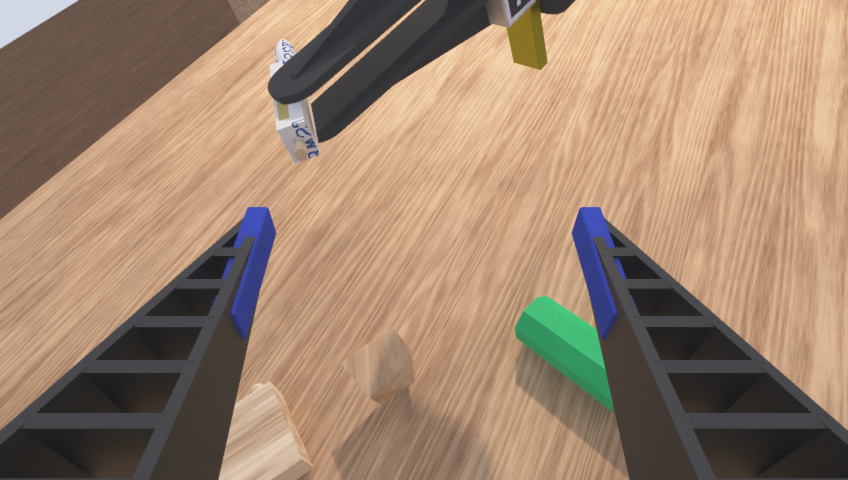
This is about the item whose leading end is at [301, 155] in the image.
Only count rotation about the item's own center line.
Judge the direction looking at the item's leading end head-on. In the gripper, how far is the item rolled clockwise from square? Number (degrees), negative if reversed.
+7
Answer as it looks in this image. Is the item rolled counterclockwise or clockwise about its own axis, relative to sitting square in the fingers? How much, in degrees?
7° clockwise
